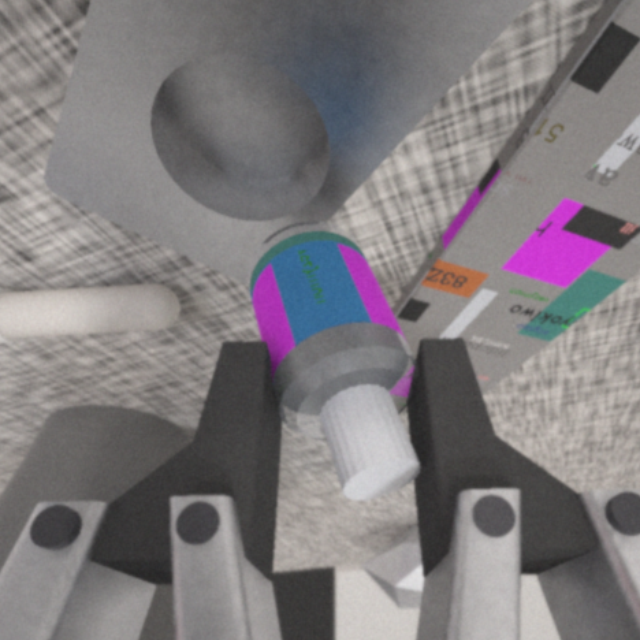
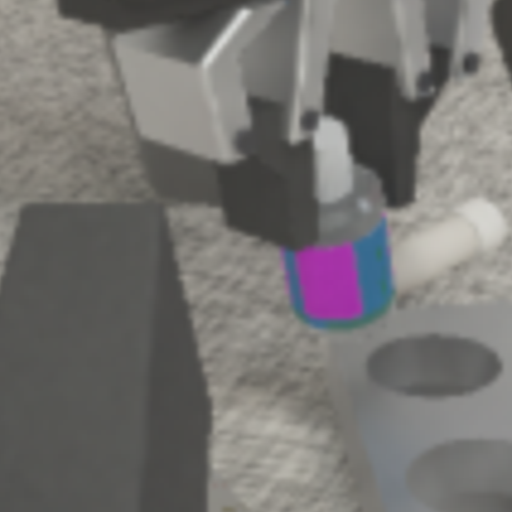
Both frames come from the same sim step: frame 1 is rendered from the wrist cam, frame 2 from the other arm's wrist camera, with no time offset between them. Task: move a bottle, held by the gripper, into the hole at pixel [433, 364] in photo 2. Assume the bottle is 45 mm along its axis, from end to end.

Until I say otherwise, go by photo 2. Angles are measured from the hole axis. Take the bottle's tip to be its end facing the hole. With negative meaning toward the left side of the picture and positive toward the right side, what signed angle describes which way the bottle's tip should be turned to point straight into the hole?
-5°

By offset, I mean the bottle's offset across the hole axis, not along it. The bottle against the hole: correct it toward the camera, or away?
toward the camera

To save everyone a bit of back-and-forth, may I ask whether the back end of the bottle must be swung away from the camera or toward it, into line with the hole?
Away

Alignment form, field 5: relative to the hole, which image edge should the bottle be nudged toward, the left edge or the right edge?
Right edge

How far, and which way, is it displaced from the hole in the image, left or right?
18 mm left
